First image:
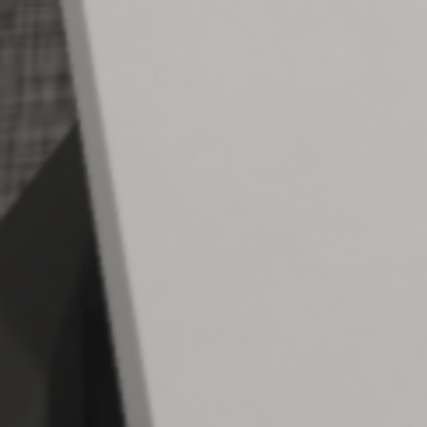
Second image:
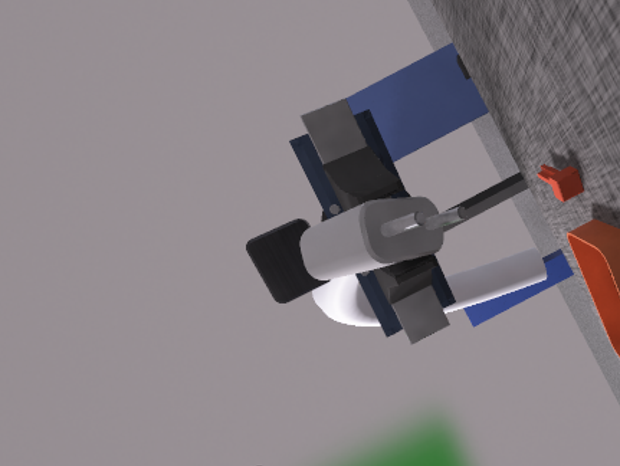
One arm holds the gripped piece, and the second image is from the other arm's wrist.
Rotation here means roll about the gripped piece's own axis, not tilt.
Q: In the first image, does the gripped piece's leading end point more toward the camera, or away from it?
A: Away
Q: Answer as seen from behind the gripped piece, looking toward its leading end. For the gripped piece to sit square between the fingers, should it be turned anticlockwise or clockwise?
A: Clockwise
